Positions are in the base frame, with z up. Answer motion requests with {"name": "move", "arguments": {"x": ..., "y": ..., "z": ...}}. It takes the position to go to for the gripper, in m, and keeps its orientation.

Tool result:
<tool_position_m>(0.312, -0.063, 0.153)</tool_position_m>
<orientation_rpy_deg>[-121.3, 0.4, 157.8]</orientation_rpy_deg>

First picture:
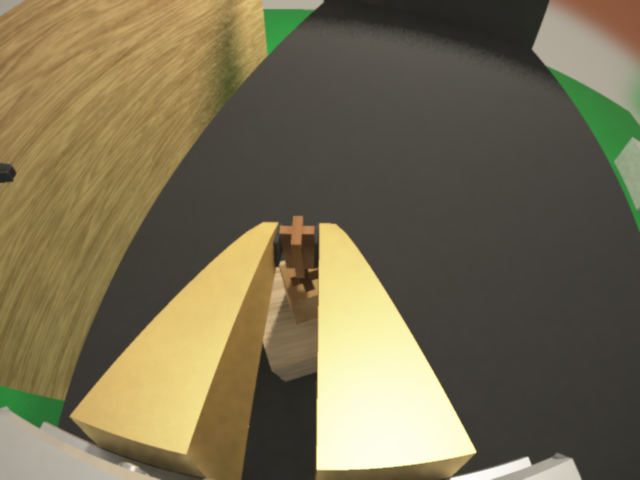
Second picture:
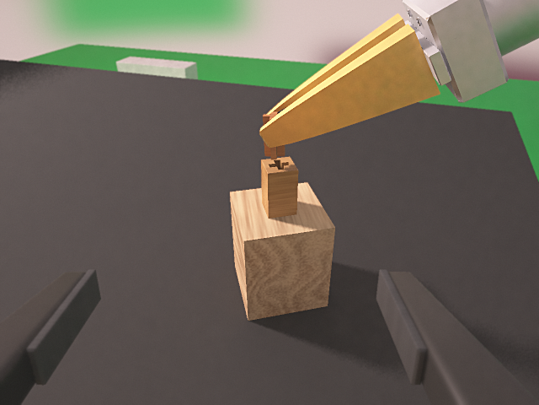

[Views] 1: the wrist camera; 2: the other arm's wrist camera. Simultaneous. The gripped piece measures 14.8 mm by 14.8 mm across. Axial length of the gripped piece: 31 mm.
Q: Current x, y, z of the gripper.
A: (0.312, -0.063, 0.153)
